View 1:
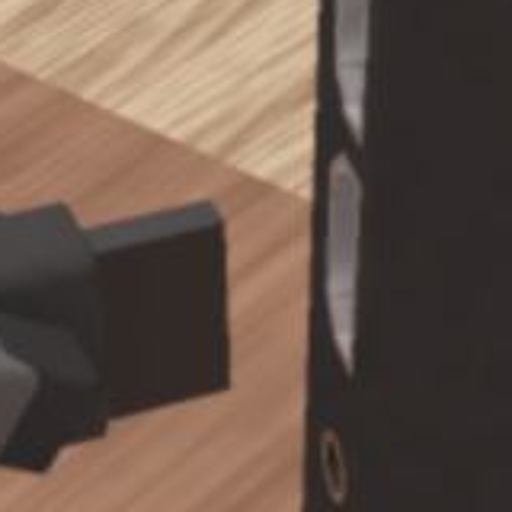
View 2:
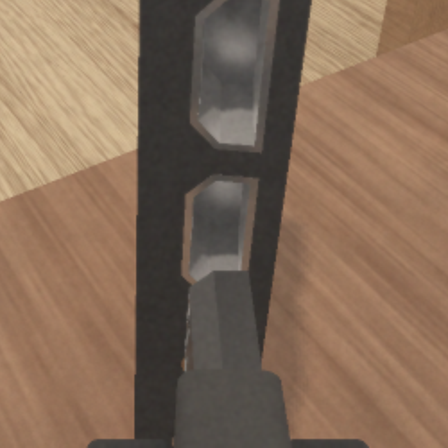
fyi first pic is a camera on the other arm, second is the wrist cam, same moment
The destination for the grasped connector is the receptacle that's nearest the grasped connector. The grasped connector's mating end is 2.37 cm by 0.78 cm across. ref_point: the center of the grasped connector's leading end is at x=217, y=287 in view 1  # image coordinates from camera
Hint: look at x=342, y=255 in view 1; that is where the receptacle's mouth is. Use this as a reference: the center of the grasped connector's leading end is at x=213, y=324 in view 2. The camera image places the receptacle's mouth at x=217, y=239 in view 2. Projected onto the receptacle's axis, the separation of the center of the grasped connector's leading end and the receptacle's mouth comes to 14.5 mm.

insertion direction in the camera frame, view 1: [0.96, -0.14, 0.23]
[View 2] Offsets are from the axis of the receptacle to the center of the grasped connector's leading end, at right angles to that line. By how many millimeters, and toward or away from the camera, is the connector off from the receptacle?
1.9 mm away from the camera.
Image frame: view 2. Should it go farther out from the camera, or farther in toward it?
Farther in toward the camera, 1.9 mm.
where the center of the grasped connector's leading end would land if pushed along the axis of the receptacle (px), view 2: x=216, y=247
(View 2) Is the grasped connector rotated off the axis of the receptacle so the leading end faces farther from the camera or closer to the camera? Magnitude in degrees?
2° closer
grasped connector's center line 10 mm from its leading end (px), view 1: x=132, y=308
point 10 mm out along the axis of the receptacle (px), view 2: x=215, y=290
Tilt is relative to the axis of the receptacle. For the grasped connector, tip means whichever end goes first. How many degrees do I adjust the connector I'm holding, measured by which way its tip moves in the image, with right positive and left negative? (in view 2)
6°
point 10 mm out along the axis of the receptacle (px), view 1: x=256, y=268
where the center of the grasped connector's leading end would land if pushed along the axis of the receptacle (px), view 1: x=342, y=269
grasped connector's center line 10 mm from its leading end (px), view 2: x=219, y=390
